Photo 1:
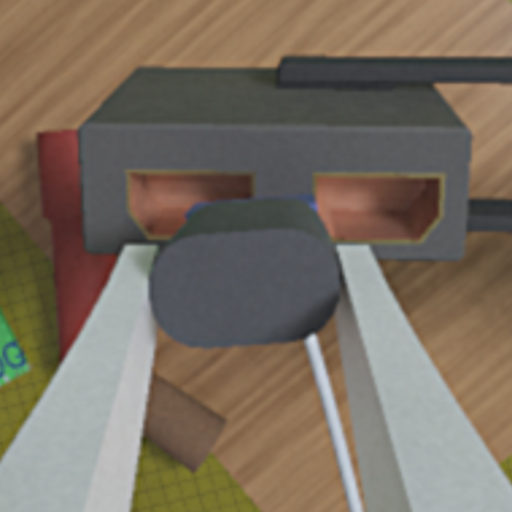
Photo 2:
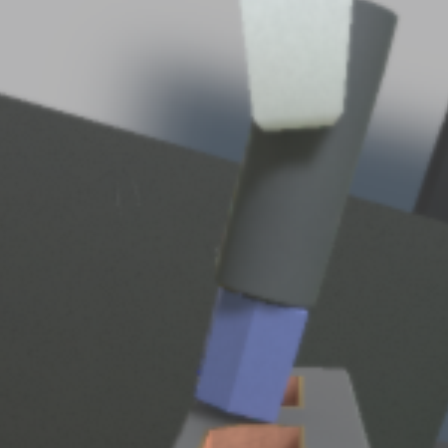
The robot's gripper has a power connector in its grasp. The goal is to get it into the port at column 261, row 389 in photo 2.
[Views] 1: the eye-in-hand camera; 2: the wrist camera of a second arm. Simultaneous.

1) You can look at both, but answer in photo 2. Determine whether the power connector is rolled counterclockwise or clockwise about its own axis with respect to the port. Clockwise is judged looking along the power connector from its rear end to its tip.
counterclockwise

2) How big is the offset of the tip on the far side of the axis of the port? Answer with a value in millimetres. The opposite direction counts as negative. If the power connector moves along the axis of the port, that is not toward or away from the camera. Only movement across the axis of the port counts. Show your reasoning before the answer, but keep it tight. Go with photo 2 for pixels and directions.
Photo 2: tip at (233, 394), port at (261, 389)
Photo 1: tip at (256, 230), port at (191, 205)
Let g be the gap along the axis, d the offset away from photo 2's camera, and s the offset to the right in photo 2
s ≈ -4.7 mm
In photo 2 it looks -0.9 mm out along the axis: 0.98 g + 0.22 d = -0.9
In photo 1 it looks 13.3 mm across the axis (right is positive): -0.93 d - 0.36 s = 13.3
Solving: g = 1.9 mm, d = -12.5 mm
=> -12.5

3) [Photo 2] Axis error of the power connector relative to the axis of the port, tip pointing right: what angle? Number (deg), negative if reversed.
-13

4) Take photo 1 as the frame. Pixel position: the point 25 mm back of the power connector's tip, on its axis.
(251, 251)

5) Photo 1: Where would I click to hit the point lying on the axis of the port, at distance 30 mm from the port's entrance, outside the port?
(169, 269)

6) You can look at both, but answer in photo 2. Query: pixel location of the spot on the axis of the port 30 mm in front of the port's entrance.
(268, 205)

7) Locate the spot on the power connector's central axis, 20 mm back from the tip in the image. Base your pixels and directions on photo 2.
(267, 268)

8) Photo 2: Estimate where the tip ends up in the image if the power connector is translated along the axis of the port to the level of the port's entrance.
(233, 406)

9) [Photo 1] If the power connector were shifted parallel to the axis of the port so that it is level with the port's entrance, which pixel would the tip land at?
(256, 226)
